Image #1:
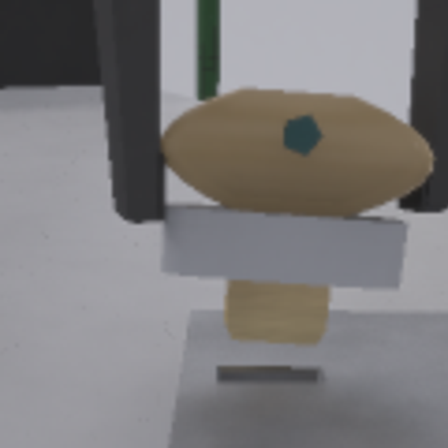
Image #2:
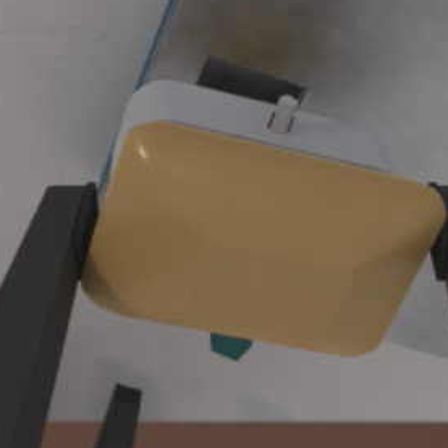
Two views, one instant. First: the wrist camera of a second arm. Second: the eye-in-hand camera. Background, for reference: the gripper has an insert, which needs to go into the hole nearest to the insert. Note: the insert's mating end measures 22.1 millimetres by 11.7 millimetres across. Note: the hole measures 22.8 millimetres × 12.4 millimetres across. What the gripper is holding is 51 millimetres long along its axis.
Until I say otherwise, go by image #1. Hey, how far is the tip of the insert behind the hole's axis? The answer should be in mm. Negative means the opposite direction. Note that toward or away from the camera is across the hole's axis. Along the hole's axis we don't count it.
-0.1
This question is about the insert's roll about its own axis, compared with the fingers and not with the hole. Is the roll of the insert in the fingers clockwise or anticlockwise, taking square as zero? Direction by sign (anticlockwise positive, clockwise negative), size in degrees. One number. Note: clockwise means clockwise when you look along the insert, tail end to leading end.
-19
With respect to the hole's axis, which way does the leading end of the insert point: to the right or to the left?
left
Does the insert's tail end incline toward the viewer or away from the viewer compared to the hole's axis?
away
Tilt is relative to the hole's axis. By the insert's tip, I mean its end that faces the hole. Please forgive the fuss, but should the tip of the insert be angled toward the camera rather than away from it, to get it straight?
No
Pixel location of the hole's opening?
[270, 374]
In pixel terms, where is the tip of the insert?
[272, 339]
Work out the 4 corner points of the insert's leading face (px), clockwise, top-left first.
[229, 332], [310, 338], [316, 345], [231, 340]
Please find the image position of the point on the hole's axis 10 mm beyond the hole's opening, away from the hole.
[272, 330]
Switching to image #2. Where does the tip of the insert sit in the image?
[247, 119]
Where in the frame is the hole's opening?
[248, 97]
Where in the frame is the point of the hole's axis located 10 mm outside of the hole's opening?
[247, 124]
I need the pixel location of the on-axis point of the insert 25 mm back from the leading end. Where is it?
[256, 193]
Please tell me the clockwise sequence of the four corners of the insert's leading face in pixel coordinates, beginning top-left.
[210, 89], [297, 110], [282, 148], [196, 128]
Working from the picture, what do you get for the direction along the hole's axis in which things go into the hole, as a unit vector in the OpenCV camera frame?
[0.00, -0.49, 0.87]
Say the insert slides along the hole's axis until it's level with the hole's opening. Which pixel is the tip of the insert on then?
[247, 98]
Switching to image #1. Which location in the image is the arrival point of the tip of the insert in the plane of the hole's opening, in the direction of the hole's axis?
[270, 374]
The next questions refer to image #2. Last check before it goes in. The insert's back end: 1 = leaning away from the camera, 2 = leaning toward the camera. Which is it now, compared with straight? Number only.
2
